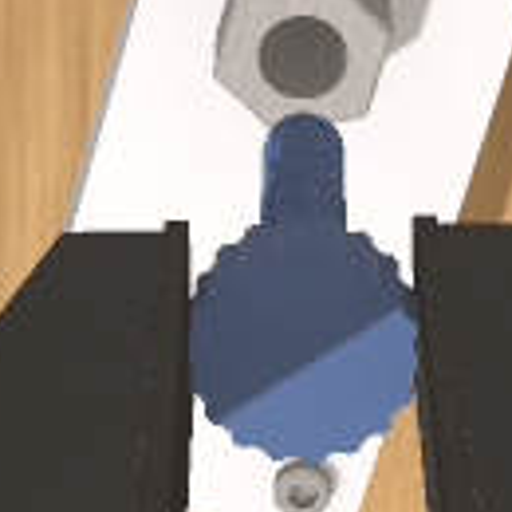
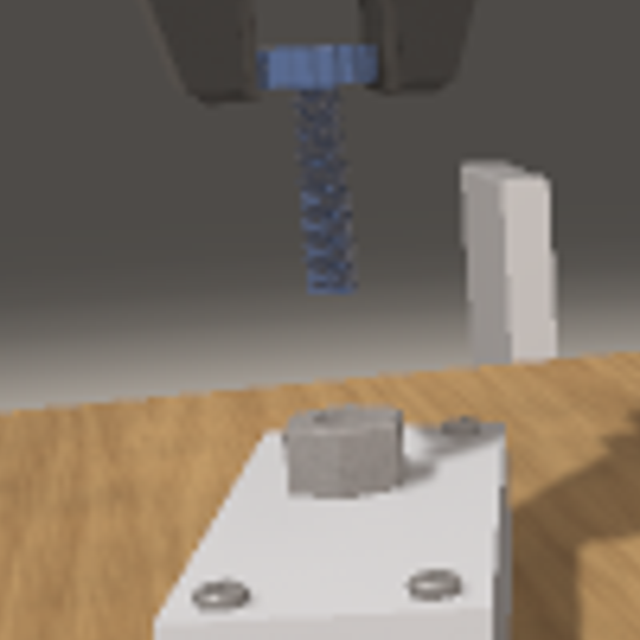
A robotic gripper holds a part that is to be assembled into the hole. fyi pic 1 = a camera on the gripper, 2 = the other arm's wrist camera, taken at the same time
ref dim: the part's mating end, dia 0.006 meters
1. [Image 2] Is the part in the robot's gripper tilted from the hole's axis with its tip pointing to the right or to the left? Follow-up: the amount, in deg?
right, 1°
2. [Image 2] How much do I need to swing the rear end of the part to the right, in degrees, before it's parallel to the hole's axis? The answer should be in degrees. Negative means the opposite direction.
1
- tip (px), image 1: [303, 148]
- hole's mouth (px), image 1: [303, 57]
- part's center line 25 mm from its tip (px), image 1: [302, 337]
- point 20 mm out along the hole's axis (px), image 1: [305, 185]
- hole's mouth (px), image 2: [343, 417]
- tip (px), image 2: [333, 291]
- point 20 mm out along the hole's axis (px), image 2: [330, 244]
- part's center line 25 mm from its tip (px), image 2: [313, 67]
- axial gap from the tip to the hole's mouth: 15 mm
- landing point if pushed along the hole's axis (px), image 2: [342, 417]
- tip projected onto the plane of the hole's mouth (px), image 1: [302, 57]
